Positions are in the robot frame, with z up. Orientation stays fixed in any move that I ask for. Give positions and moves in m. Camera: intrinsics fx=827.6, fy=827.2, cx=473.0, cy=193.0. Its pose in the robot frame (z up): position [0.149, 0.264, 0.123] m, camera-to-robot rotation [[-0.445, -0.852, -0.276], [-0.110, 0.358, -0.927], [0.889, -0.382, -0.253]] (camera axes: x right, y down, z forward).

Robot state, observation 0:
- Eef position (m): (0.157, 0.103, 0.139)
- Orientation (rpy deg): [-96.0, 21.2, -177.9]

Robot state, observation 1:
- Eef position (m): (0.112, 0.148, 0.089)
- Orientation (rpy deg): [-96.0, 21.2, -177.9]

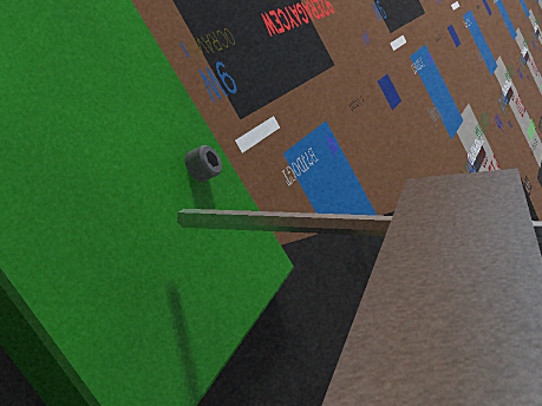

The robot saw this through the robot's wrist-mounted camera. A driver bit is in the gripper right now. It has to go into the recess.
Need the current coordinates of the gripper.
(0.112, 0.148, 0.089)
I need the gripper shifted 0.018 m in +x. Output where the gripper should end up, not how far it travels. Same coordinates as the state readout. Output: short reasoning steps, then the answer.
Now at (0.112, 0.148, 0.089)
Move by (0.018, 0.000, 0.000)
x: 0.112 + 0.018 = 0.130
y: 0.148 + 0.000 = 0.148
z: 0.089 + 0.000 = 0.089
So: (0.130, 0.148, 0.089)
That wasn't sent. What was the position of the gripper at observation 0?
(0.157, 0.103, 0.139)
